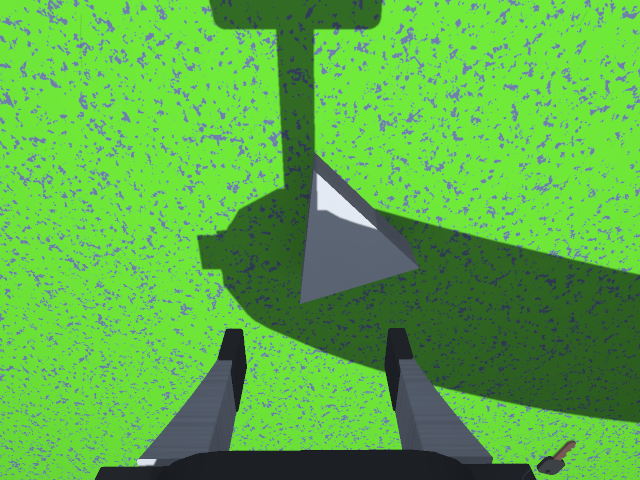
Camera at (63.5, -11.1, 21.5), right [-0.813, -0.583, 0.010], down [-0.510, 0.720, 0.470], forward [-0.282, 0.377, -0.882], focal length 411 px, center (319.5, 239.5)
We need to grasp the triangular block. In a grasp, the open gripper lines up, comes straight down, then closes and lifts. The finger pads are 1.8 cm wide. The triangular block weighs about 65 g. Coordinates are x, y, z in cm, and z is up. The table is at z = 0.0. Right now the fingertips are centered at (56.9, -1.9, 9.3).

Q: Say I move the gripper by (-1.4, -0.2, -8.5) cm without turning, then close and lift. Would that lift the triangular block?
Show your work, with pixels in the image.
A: Open fingertips: (289, 254) and (383, 254)
Their height above the table: 0.8 cm
Way in: a finger hits the triangular block at (403, 260).
Answer: No
